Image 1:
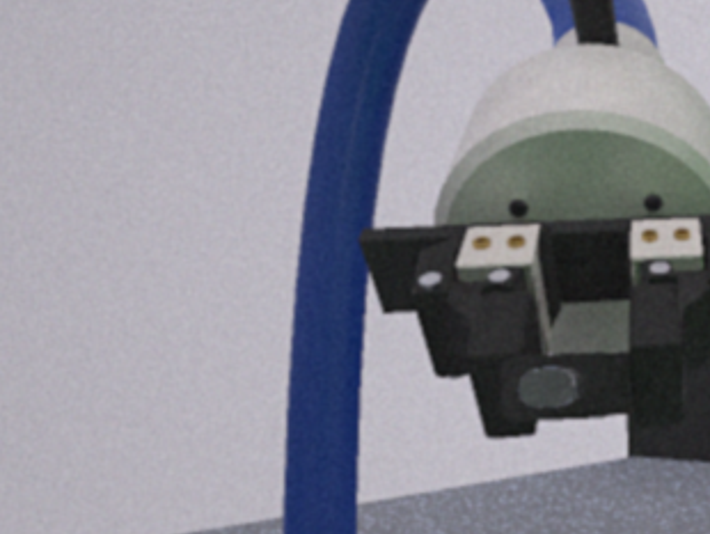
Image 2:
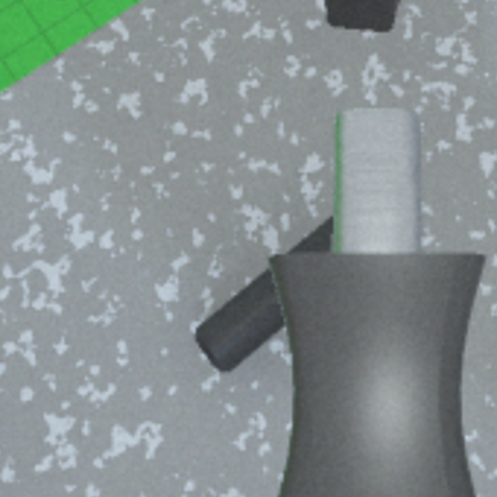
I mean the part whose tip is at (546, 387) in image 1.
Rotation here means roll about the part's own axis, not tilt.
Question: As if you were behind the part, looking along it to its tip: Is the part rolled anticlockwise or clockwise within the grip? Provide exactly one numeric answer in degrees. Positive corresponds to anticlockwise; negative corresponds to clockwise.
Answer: 2
